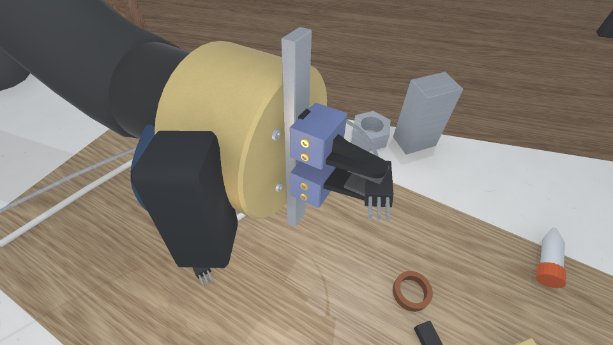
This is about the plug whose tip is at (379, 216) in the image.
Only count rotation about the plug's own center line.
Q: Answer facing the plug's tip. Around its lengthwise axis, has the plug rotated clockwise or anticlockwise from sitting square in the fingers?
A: anticlockwise
